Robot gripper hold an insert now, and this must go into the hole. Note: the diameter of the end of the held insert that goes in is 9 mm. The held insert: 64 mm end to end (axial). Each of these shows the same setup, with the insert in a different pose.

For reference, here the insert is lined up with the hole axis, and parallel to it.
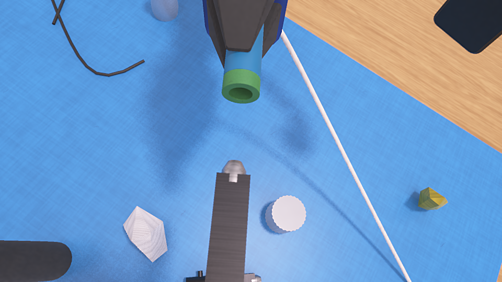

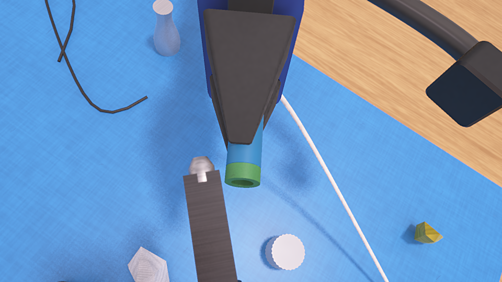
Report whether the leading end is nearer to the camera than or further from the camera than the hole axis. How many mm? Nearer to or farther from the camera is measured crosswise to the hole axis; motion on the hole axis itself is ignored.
Nearer, 29.7 mm
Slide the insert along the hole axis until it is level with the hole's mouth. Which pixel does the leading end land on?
(199, 155)
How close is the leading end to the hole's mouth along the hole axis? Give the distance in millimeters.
1.0 mm

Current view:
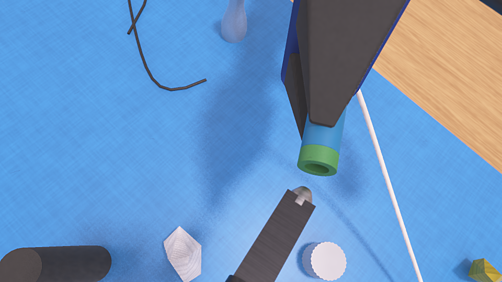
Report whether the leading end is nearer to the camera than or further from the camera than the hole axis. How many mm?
Further, 1.7 mm
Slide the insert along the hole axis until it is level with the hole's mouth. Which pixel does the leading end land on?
(309, 168)
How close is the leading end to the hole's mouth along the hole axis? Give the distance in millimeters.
9.0 mm

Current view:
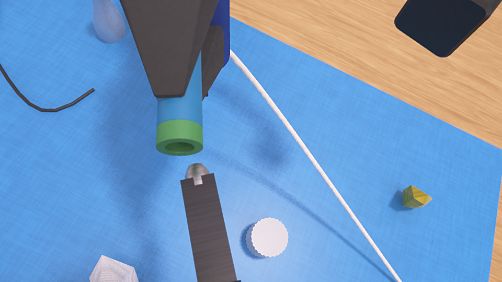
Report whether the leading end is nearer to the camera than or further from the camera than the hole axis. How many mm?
Further, 12.1 mm
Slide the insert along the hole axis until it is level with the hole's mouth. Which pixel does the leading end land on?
(195, 160)
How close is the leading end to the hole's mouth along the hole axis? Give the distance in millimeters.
2.3 mm

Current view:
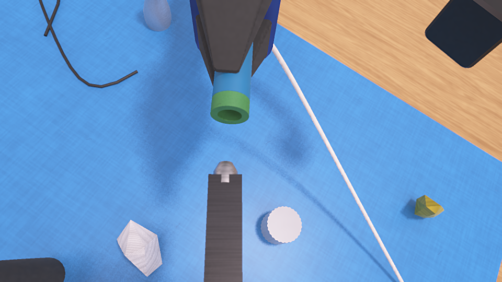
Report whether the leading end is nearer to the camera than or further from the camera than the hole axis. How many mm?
Nearer, 0.1 mm
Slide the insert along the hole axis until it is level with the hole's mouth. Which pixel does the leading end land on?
(229, 115)
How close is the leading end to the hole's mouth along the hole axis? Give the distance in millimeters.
20.3 mm
